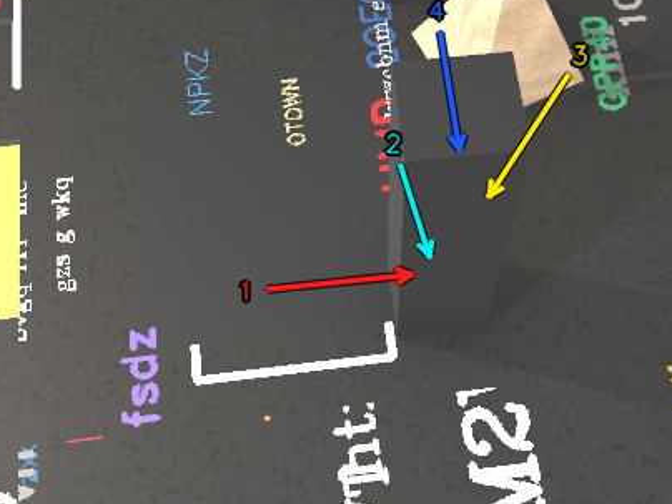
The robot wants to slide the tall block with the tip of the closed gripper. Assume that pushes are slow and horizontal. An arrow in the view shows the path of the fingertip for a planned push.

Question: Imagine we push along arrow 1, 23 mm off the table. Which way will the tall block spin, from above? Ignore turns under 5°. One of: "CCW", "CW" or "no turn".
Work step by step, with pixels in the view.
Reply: The push goes from (268, 289) to (411, 274).
In the view, it goes mostly right.
The center of mass is at (445, 218). Projected to the push's height, it's at (439, 270).
The push's line passes through the center of mass.
Pushing right, through the center of mass, slides it with almost no turn.
Answer: no turn
